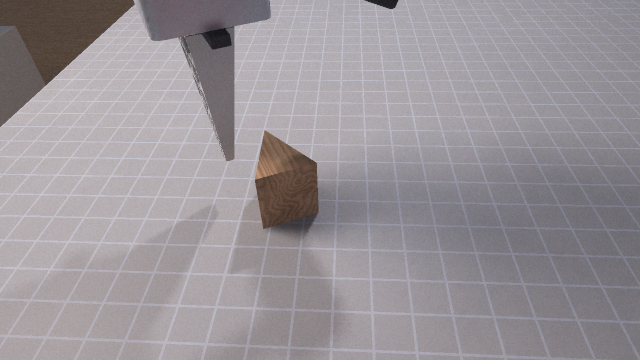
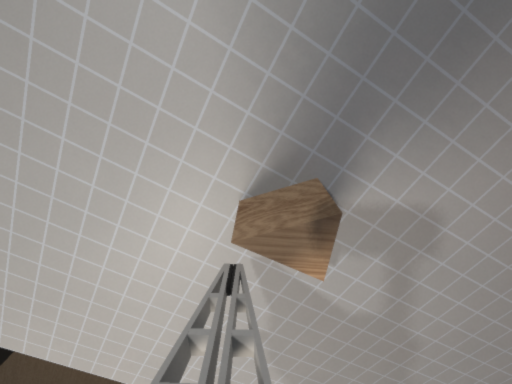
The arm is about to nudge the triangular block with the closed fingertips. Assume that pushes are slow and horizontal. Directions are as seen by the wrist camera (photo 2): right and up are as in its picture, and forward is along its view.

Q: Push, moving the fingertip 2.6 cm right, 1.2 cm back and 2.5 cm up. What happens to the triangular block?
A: It slides, and turns clockwise by about 20° (seen from above).
